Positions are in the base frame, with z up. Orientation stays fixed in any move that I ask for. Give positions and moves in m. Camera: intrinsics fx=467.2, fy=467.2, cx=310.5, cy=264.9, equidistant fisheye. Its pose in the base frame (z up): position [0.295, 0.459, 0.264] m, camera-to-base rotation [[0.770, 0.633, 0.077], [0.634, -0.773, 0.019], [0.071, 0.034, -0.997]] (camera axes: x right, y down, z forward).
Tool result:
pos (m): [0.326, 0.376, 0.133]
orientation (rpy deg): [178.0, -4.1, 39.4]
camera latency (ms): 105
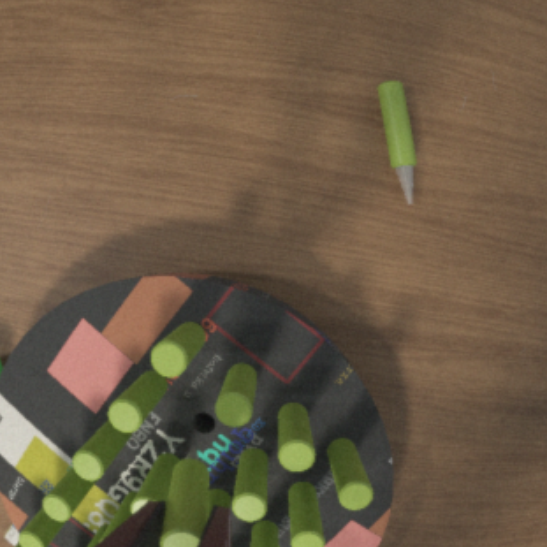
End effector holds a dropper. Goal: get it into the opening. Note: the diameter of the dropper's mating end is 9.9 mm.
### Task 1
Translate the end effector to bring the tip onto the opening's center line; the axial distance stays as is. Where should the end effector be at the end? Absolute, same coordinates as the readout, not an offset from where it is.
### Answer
[0.326, 0.377, 0.133]
